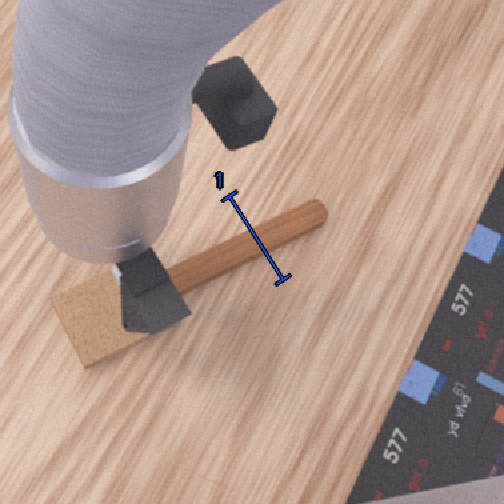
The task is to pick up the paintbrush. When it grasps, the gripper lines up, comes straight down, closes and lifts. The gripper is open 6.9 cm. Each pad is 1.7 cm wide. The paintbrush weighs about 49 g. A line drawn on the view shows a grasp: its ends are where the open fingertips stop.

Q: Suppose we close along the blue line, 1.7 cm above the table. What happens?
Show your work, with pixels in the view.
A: Open fingertips: (229, 196) and (283, 279)
Way in: clear.
Between the pads: nothing. They close 0.5 cm short of it.
Answer: The fingers miss it, and close on air.
